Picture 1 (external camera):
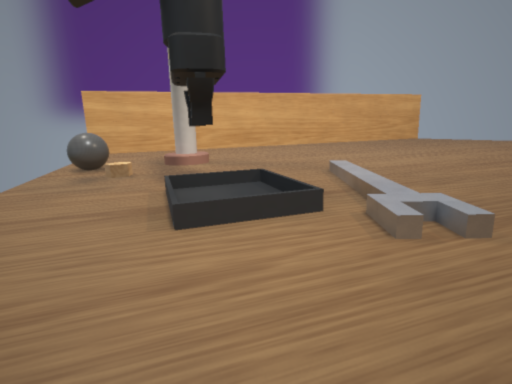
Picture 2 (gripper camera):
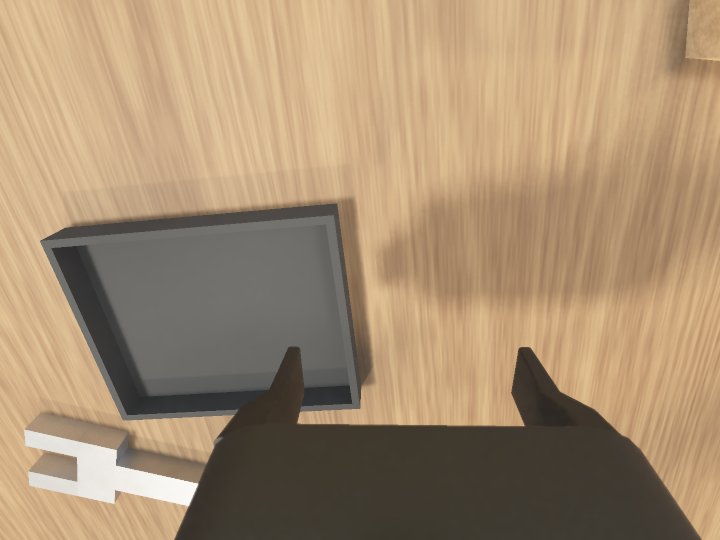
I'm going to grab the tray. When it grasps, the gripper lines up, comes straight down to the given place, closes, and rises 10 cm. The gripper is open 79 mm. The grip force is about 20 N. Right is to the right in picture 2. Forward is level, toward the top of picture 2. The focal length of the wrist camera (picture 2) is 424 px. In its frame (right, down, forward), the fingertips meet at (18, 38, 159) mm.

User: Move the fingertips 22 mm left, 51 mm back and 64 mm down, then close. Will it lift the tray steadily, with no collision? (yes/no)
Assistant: yes

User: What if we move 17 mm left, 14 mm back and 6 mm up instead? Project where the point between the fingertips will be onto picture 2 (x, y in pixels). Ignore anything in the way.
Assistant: (360, 409)
